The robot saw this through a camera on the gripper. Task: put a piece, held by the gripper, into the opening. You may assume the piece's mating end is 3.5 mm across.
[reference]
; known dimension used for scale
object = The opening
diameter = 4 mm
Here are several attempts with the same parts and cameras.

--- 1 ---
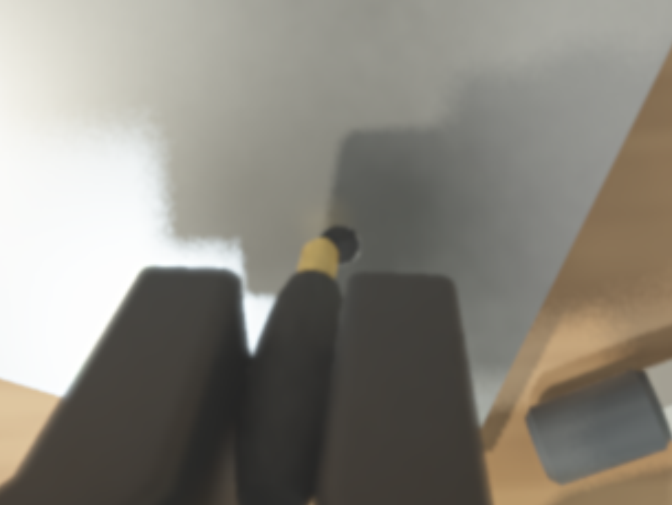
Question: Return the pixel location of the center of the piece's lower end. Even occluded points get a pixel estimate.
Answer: [321, 247]
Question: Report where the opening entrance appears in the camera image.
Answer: [339, 245]
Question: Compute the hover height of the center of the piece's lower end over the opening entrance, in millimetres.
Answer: 1.6

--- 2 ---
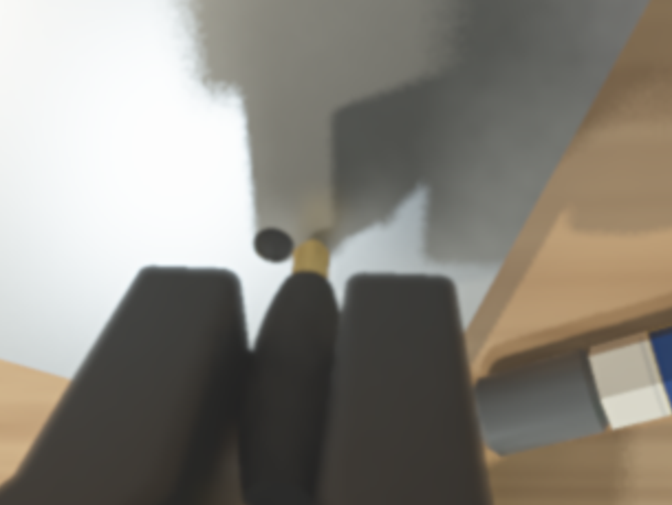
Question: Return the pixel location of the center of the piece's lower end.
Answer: [313, 249]
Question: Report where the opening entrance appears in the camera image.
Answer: [273, 246]
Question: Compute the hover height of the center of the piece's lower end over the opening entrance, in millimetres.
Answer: 0.2

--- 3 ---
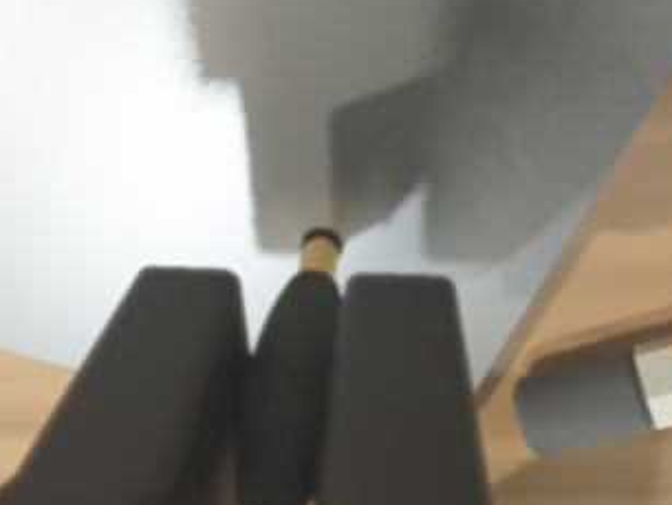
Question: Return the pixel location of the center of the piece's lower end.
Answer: [321, 247]
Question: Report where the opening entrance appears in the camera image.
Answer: [321, 246]
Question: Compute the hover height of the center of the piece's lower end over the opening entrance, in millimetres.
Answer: 0.2

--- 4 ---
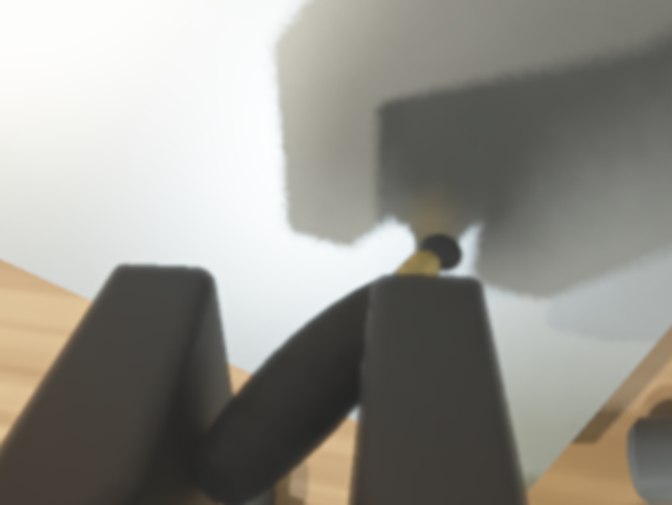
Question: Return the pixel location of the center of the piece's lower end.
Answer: [429, 261]
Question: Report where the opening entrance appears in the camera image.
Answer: [440, 253]
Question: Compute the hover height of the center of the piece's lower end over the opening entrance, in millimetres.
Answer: 0.4

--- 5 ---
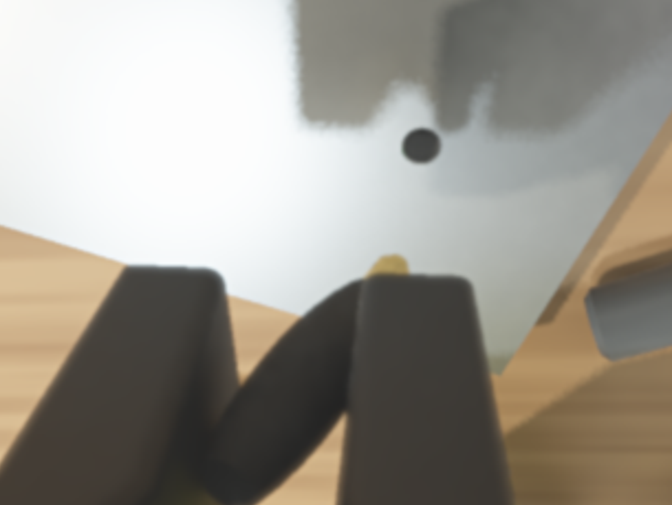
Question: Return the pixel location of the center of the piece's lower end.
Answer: [397, 264]
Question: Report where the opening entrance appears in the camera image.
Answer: [421, 146]
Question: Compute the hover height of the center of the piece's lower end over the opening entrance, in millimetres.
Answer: 14.1

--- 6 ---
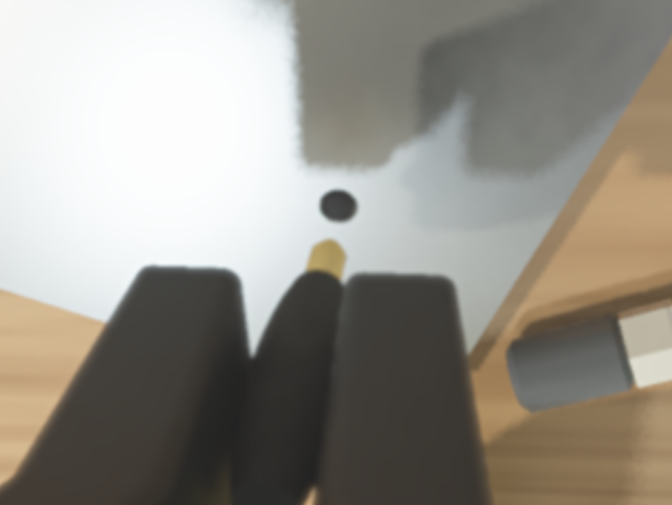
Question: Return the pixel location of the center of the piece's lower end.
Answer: [330, 247]
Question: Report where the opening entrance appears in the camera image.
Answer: [338, 206]
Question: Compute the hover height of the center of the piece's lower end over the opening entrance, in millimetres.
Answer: 9.0

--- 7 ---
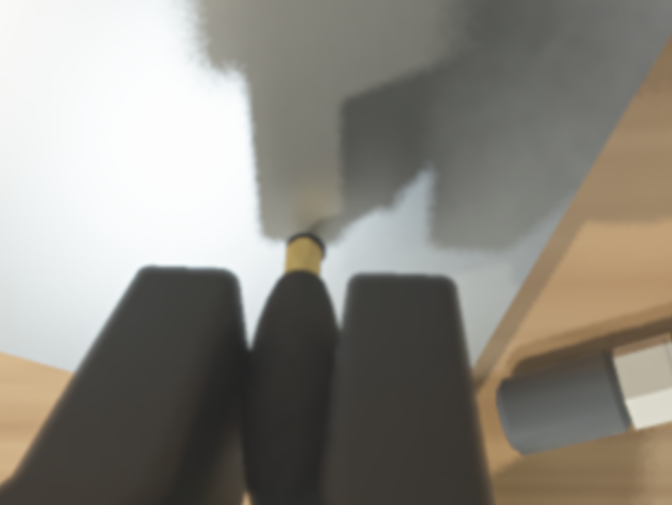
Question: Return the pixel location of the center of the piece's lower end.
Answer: [303, 247]
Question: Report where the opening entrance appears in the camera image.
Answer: [305, 250]
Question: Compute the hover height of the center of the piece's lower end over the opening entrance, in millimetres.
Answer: 1.4

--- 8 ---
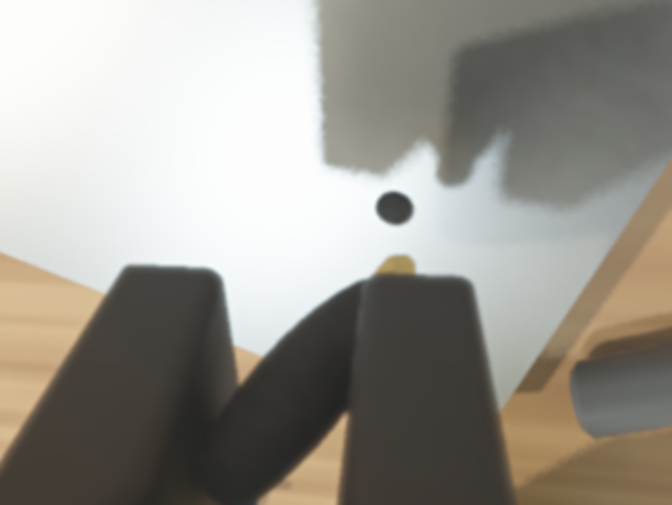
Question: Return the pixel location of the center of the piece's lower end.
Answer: [405, 263]
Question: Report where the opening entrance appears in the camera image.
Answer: [394, 208]
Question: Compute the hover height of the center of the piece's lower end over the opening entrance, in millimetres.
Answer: 8.8
